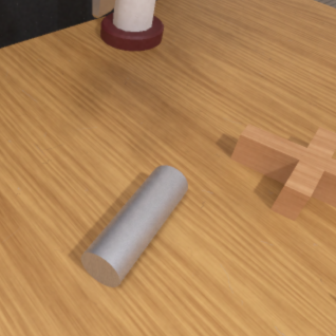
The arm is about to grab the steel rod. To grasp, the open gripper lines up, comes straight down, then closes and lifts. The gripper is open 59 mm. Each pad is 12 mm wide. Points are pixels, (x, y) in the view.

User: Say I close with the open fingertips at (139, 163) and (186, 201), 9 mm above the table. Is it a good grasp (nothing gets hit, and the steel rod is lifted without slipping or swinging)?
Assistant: No
